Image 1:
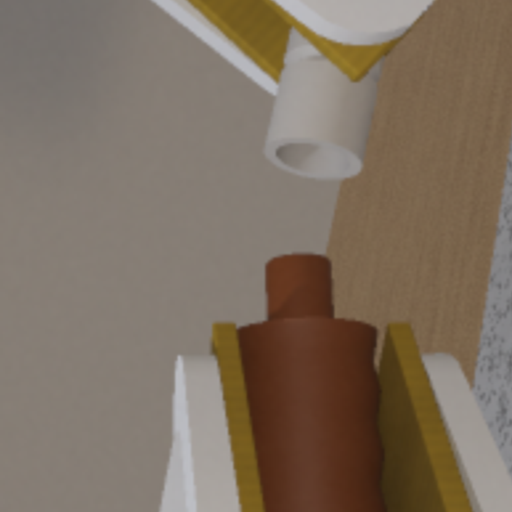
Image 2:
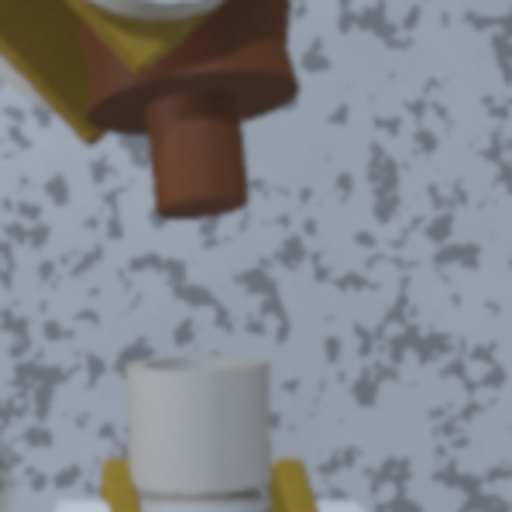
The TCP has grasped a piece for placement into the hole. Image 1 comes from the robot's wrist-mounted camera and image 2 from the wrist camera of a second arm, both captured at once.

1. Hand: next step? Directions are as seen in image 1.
Swing the piece's back end 14° left, pivoting on its tip. Move the piece 0.8 mm left and 1.0 mm towards the camera. Then guide it straight in.
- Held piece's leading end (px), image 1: [298, 262]
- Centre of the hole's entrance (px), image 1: [312, 159]
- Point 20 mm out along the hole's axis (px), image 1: [272, 342]
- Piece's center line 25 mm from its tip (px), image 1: [308, 507]
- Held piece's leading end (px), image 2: [202, 209]
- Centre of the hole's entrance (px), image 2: [196, 363]
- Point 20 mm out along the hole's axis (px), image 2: [189, 79]
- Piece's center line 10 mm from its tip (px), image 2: [189, 73]
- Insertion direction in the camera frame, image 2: [0.06, 0.98, 0.17]
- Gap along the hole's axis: 10.9 mm
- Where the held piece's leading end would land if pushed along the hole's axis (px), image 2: [206, 360]
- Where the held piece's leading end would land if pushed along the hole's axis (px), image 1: [319, 164]
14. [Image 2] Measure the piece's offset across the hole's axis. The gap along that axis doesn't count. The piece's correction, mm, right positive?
-0.7 mm
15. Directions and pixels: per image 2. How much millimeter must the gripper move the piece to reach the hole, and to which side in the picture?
0.7 mm to the left
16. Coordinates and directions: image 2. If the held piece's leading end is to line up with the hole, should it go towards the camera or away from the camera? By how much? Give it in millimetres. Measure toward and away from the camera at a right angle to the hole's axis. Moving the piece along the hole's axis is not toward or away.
Towards, 1.1 mm
